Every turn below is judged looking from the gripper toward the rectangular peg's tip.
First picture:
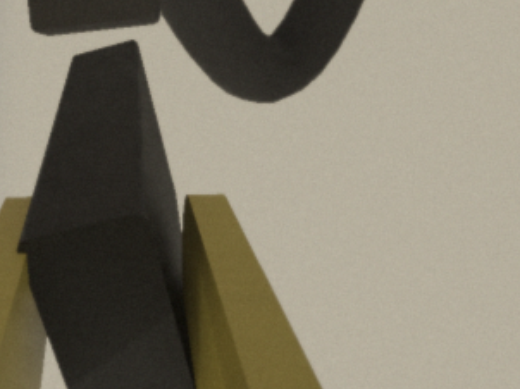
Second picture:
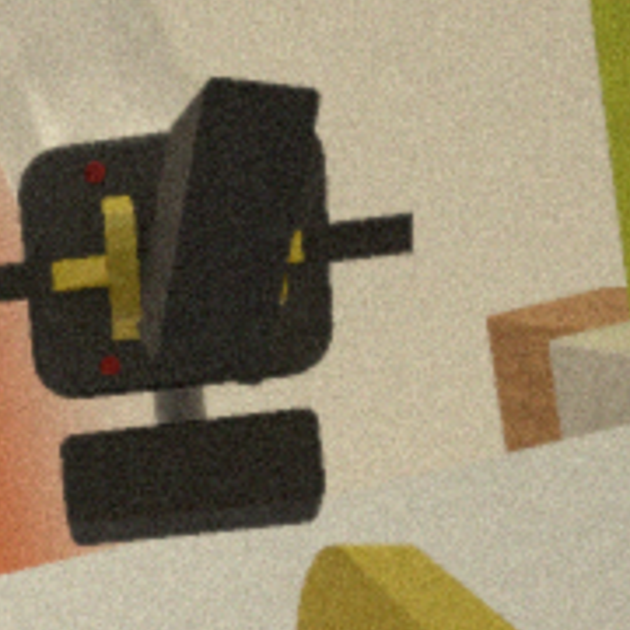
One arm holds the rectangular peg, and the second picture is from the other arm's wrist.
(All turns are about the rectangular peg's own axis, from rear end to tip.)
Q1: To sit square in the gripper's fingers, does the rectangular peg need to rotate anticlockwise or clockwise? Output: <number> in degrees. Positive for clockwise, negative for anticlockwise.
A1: 14
